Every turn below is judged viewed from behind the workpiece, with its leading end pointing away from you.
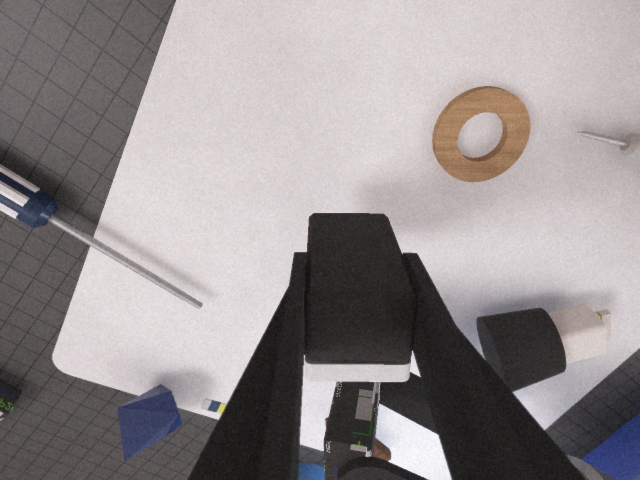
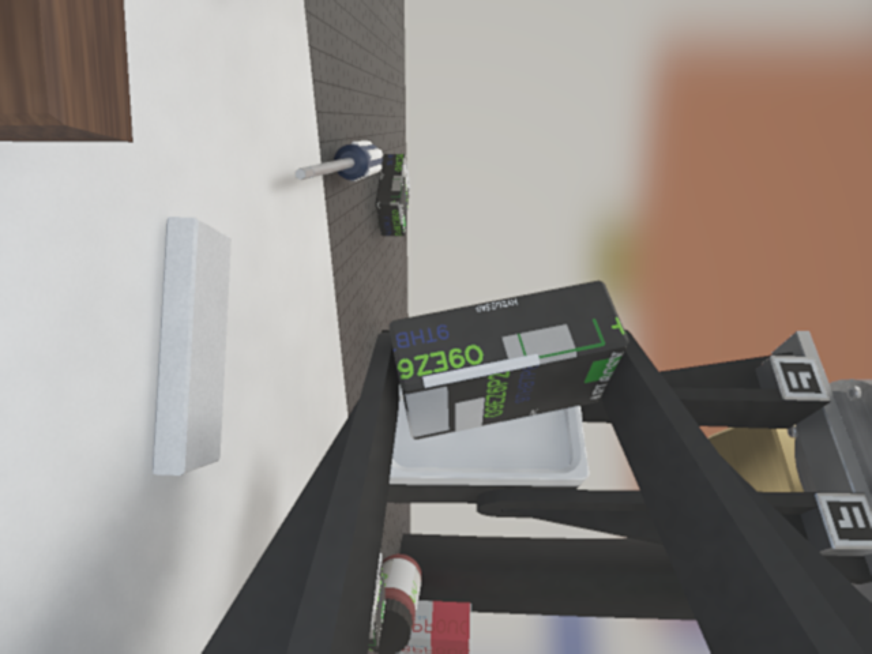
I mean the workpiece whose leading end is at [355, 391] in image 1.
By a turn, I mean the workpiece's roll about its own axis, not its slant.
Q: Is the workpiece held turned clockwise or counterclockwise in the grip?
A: Counterclockwise
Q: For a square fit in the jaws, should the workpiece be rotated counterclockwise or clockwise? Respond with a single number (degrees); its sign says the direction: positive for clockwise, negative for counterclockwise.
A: 12
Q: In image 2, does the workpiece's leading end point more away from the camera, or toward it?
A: Away
